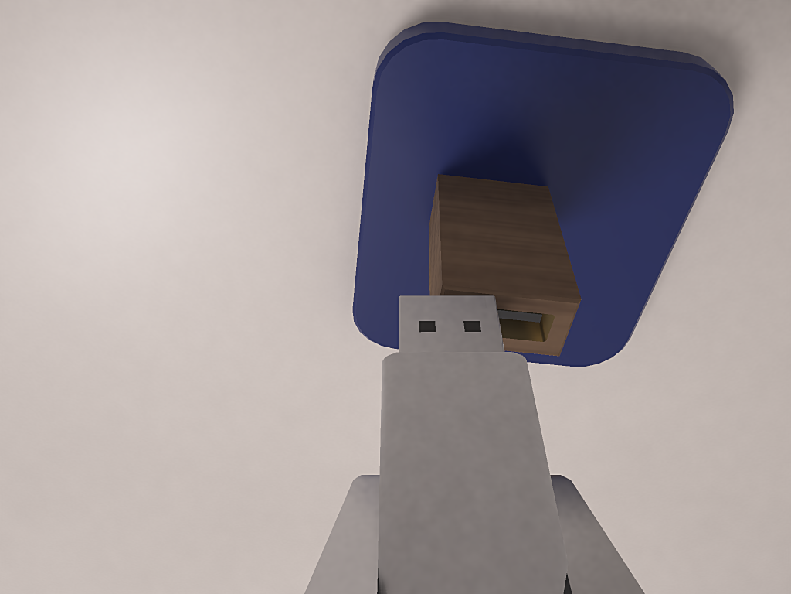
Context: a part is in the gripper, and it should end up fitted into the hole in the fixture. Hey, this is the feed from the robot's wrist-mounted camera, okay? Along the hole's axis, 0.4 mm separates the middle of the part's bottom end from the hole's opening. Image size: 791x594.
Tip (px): (446, 307)
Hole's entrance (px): (503, 324)
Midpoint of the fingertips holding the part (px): (459, 484)
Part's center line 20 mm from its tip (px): (457, 439)
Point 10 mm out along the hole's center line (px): (511, 381)
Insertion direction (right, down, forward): [0.03, -0.64, 0.77]
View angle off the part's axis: 43°
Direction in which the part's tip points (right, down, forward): [0.00, -0.66, 0.75]
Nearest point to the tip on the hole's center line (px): (504, 326)
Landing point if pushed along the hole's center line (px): (445, 305)
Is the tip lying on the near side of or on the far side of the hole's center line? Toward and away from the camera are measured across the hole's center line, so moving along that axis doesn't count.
Near side
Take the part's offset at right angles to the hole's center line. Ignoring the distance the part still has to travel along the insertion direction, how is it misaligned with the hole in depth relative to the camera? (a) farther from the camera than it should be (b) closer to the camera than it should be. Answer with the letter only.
b
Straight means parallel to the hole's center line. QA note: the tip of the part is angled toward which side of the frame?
Left
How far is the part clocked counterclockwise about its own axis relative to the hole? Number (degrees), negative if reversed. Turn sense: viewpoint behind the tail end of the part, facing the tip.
6
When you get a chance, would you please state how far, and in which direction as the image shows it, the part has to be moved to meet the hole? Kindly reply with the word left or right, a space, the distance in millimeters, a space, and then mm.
right 7.1 mm
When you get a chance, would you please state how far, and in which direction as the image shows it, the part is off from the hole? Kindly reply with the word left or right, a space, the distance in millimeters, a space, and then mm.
left 7.1 mm
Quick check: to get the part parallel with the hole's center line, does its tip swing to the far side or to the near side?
Far side
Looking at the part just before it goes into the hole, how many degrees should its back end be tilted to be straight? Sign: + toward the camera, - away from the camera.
+2°
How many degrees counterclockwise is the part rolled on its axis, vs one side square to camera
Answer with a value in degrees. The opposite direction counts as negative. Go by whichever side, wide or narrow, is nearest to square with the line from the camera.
-7
